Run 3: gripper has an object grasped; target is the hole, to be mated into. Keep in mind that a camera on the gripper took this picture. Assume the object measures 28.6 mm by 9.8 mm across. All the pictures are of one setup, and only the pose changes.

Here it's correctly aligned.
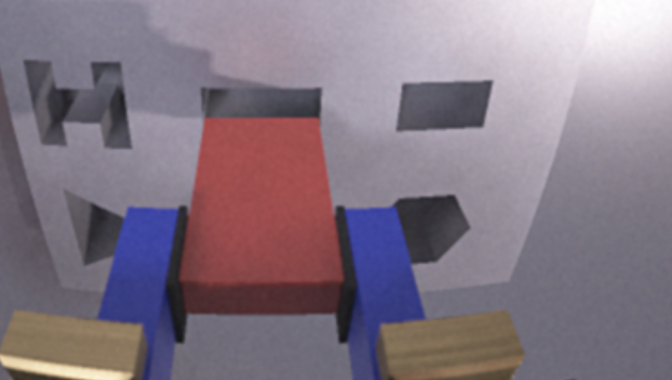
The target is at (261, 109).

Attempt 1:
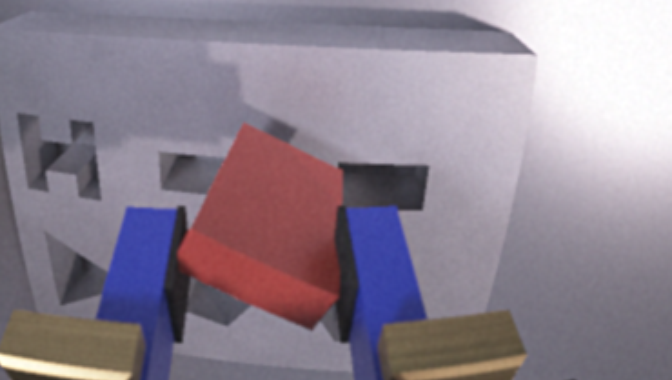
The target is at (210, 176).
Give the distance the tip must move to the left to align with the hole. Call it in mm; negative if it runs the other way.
18.2
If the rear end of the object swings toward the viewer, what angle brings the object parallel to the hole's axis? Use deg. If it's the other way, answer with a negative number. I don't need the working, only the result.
-2
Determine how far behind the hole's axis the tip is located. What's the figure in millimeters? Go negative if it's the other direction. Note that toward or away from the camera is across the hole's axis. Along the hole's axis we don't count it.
-22.3
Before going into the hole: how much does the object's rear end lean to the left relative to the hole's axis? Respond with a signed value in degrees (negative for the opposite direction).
1

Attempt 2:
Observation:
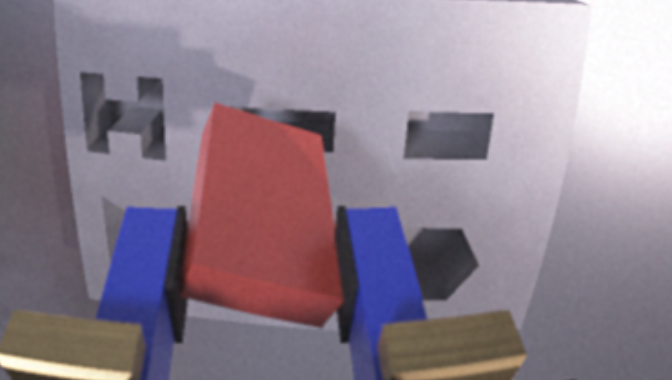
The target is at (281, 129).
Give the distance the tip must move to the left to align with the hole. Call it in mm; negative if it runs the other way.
-5.1
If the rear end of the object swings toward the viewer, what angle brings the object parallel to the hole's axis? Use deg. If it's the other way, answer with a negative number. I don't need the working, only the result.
9
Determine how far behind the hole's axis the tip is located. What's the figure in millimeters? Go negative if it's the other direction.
-9.8
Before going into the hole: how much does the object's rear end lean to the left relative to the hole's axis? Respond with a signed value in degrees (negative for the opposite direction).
-10

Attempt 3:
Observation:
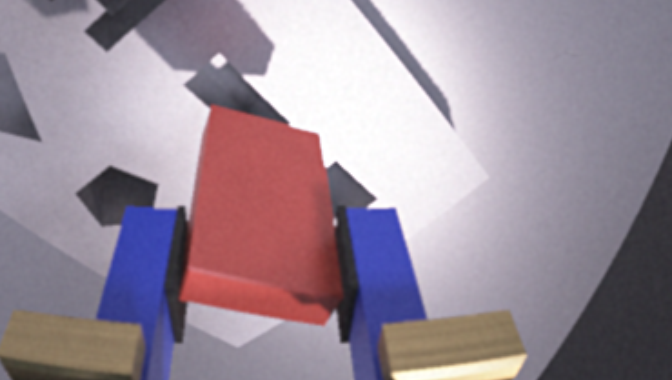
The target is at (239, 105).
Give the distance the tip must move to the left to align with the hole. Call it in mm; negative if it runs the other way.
3.4
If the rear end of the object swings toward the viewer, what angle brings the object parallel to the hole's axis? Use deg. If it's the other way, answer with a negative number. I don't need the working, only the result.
-4
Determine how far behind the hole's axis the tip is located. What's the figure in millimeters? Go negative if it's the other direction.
-1.6
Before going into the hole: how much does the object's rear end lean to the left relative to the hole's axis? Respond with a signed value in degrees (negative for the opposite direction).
10

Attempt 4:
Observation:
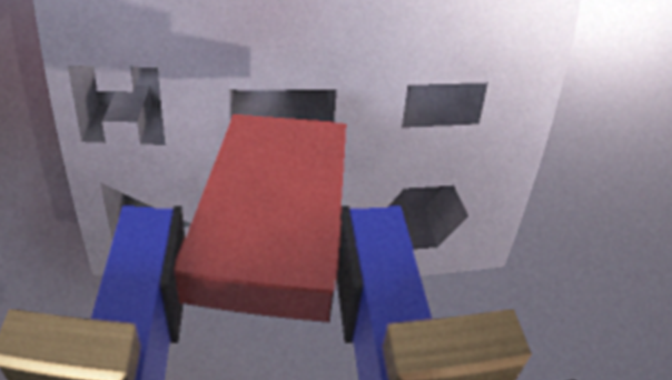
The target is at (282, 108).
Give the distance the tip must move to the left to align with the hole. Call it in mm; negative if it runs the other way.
1.2
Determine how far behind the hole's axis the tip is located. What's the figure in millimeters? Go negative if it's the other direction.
-10.1
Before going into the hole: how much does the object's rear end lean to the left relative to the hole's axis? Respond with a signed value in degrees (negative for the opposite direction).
9

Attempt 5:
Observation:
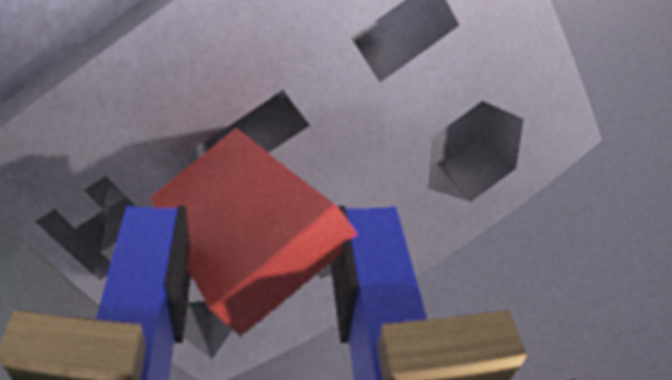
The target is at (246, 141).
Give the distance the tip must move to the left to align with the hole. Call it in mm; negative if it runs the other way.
-12.5
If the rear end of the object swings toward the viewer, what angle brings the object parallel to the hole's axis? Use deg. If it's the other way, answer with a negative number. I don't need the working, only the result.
-10
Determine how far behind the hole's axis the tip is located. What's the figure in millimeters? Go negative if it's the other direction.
4.4
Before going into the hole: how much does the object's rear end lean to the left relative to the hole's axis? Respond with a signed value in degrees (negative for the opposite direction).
-15

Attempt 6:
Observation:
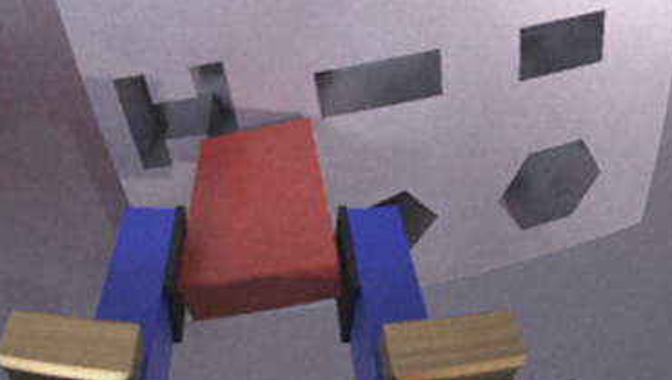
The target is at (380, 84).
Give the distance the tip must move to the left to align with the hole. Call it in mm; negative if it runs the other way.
-33.1
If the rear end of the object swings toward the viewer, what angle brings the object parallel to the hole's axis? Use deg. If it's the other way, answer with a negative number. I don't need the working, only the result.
-4
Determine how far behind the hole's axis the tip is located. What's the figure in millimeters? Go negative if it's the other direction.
9.3
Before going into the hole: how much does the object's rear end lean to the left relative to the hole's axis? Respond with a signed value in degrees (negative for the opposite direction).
-1

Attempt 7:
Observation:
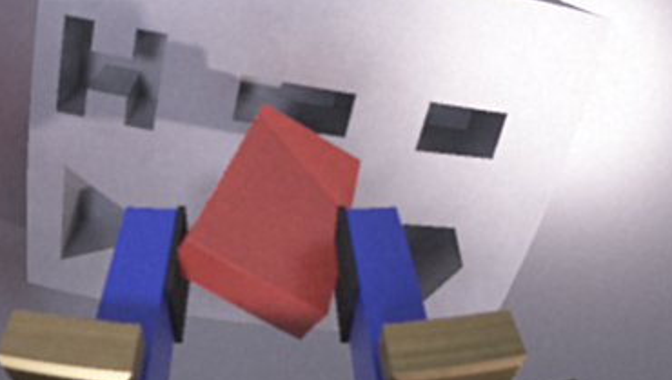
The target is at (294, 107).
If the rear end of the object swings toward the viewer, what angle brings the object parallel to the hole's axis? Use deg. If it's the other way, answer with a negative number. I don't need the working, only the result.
1
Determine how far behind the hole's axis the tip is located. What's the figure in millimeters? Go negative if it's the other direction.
4.9
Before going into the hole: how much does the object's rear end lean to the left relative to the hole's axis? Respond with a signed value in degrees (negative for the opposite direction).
18
